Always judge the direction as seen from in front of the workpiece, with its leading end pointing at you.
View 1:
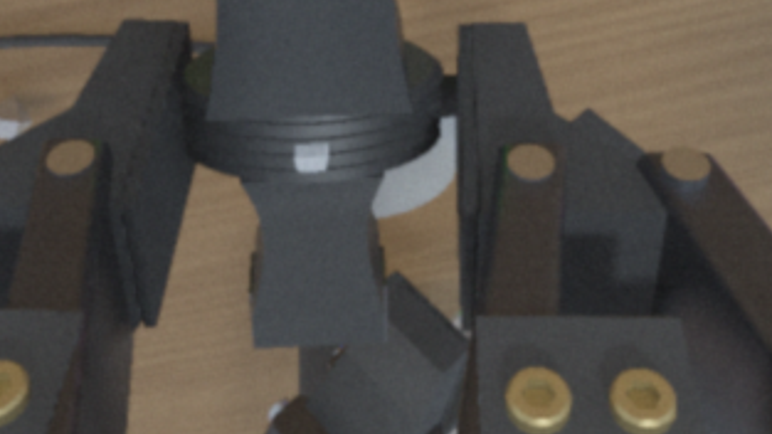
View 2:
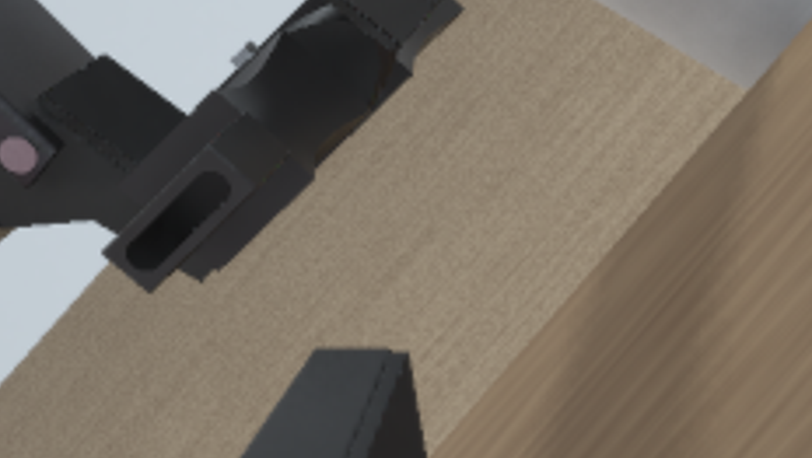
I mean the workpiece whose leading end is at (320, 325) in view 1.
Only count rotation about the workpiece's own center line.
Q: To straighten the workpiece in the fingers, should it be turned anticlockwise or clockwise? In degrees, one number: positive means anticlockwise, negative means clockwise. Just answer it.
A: 5
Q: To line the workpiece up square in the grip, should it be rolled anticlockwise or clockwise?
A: anticlockwise
